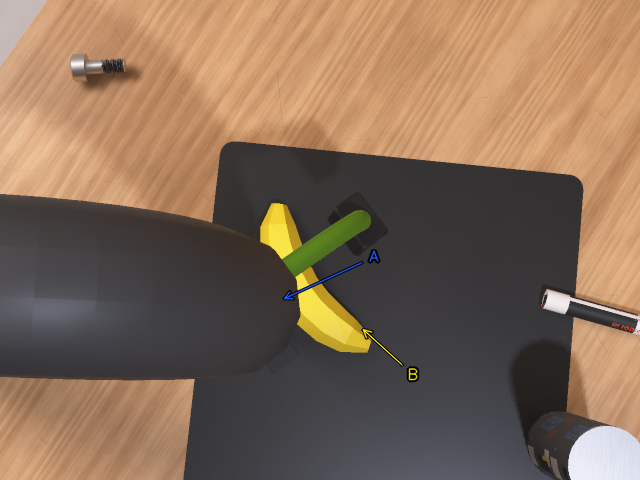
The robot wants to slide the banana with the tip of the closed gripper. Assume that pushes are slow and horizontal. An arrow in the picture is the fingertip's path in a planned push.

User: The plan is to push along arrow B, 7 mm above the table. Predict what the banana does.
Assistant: It slides along with almost no turn.

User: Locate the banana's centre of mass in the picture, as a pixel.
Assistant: (304, 286)
